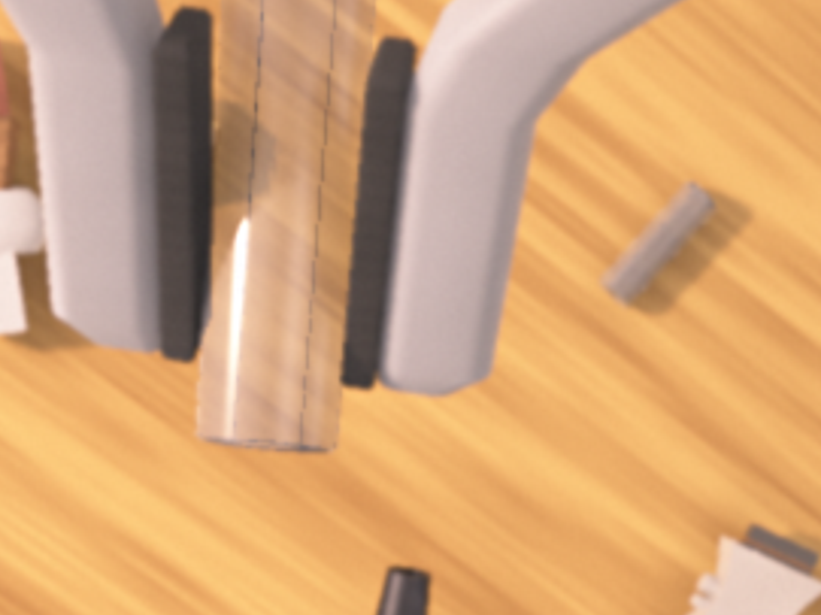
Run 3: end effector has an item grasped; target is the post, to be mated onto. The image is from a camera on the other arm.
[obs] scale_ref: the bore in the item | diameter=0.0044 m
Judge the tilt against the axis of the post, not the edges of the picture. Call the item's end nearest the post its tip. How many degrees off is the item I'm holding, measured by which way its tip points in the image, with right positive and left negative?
3°

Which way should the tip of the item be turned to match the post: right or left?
Left

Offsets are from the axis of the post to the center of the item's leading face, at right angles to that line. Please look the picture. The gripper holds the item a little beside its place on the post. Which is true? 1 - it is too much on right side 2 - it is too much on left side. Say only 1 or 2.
2

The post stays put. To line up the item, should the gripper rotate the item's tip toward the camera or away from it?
Rotate the tip 4° away from the camera.

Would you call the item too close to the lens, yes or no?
Yes
